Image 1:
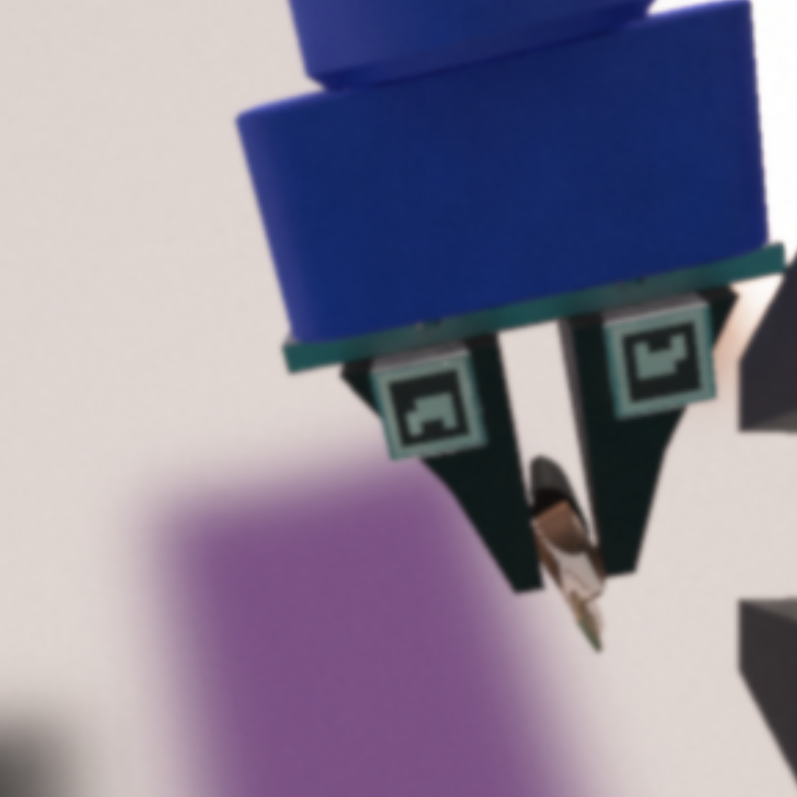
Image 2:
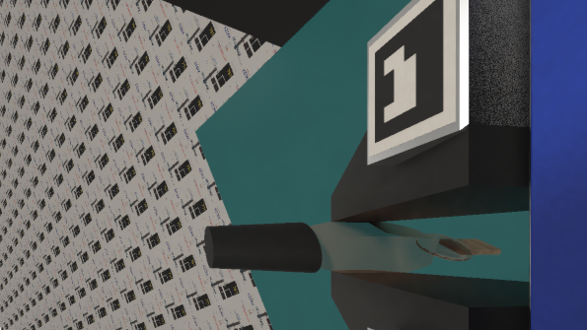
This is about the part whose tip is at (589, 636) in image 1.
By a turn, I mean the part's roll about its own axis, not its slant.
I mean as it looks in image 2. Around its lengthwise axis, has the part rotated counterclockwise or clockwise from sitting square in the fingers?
Clockwise
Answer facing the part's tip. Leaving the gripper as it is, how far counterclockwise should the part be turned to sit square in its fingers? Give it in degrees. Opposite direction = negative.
-21
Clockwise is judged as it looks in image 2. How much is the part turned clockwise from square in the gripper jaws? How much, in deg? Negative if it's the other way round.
21
